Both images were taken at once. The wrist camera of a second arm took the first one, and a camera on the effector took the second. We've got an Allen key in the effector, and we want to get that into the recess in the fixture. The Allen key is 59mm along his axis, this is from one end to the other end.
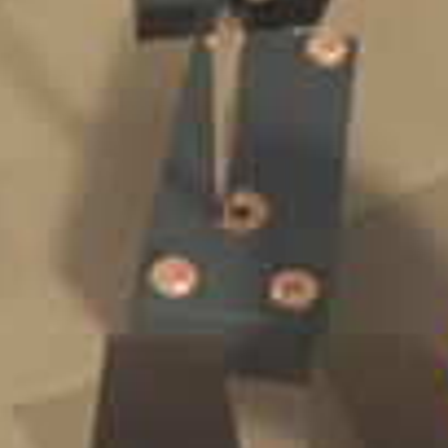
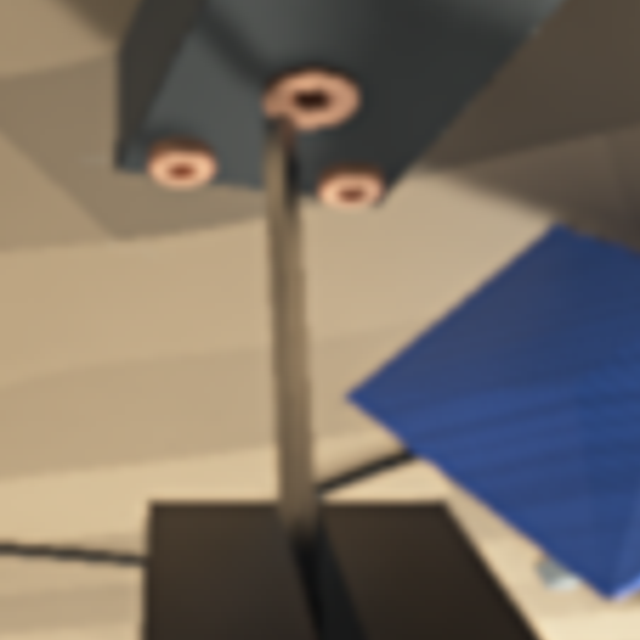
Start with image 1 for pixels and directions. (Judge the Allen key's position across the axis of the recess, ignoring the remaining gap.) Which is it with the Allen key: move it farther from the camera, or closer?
Move it farther from the camera, 1.8 mm.

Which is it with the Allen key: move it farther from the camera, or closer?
Move it farther from the camera, 1.8 mm.

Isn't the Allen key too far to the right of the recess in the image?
No

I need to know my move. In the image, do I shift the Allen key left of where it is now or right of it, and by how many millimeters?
Right of it, 2.6 mm
